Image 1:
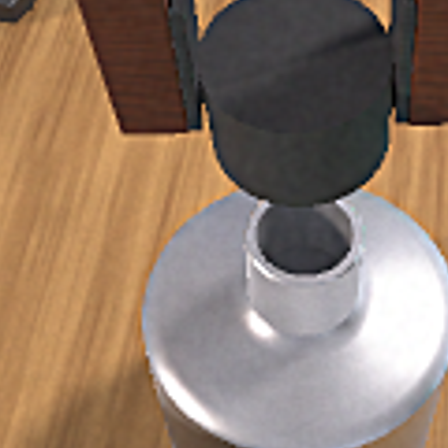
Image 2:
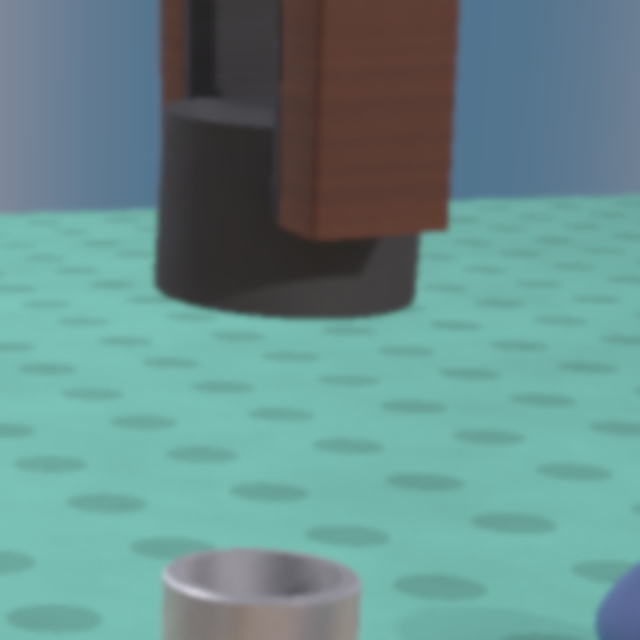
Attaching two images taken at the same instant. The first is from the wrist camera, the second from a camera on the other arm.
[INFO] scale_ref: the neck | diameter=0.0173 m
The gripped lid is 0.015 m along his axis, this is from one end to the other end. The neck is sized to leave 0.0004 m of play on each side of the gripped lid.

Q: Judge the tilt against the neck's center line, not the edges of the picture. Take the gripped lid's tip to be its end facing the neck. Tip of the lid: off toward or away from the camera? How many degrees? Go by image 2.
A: Away, 3°
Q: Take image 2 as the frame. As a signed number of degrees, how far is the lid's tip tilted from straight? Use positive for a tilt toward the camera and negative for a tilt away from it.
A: -3°
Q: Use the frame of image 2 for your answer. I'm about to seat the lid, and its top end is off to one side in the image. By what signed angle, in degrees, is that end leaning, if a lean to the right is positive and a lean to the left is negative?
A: 2°
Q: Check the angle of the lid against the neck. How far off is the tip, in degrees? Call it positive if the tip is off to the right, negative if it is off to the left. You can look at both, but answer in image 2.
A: -2°
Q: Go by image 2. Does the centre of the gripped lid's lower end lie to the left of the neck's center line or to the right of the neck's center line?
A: Right
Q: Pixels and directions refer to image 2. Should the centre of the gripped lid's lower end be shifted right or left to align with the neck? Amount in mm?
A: Left, 1 mm
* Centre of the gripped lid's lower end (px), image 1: (301, 134)
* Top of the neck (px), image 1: (305, 233)
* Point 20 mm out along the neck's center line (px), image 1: (307, 153)
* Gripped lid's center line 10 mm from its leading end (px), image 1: (297, 84)
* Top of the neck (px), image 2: (261, 573)
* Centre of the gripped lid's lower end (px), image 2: (282, 293)
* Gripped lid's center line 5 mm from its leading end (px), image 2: (287, 235)
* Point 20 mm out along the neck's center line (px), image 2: (270, 349)
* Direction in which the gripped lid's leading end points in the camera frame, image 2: [-0.02, 0.96, 0.28]
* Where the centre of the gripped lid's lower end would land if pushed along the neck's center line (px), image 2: (271, 575)
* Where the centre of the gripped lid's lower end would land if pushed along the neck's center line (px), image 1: (300, 237)
